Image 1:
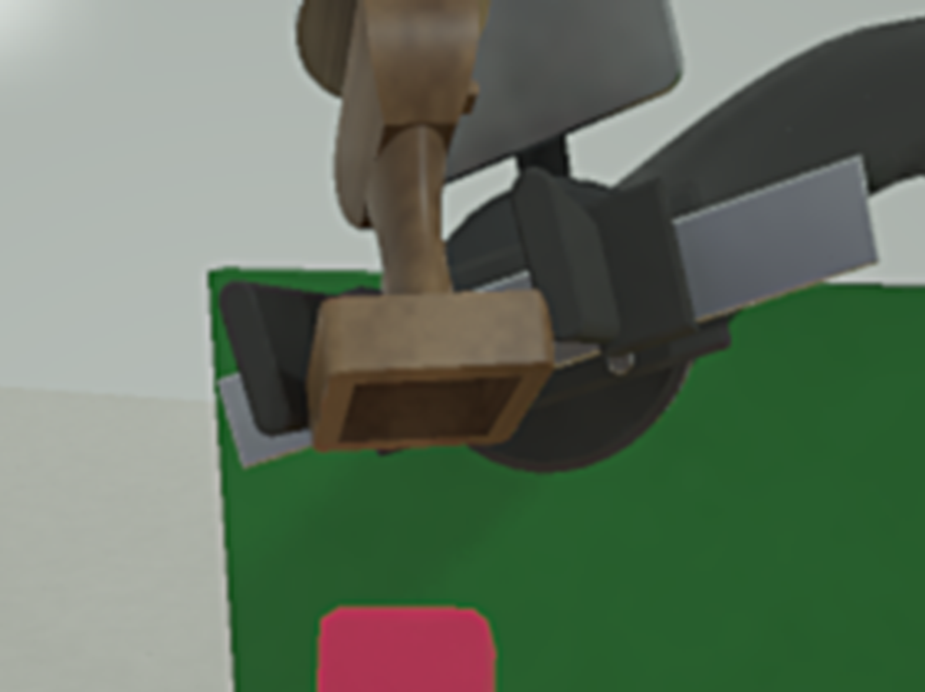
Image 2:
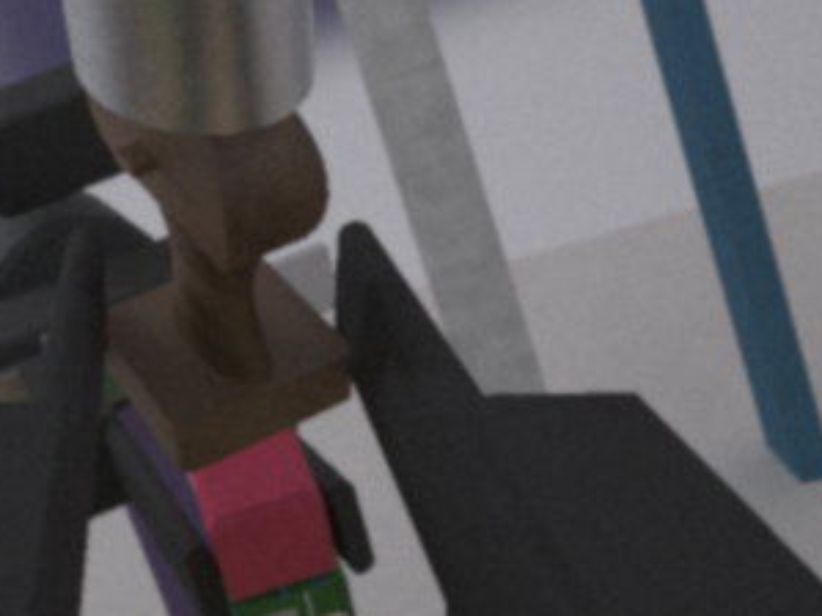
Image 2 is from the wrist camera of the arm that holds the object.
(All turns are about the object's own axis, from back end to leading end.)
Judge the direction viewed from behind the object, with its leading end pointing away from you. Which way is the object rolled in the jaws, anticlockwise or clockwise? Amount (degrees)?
26° anticlockwise
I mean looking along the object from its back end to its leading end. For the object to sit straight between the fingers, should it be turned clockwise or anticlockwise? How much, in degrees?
26° clockwise
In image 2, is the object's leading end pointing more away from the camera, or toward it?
away
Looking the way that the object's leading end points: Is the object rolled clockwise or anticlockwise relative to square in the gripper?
anticlockwise
